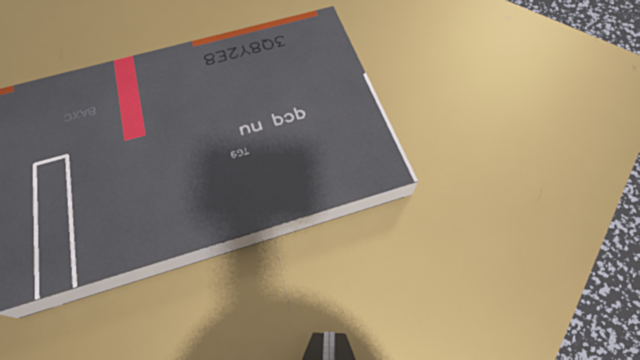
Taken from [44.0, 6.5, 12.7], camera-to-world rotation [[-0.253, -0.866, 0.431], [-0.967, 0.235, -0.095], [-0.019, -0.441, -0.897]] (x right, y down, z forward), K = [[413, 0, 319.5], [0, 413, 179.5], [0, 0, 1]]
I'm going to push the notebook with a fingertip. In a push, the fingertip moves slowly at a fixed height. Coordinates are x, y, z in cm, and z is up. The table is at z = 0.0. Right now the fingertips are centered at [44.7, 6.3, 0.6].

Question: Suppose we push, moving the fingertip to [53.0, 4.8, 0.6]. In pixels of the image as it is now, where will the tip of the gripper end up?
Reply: [307, 100]

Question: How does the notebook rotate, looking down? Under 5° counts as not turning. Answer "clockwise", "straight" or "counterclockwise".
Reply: counterclockwise
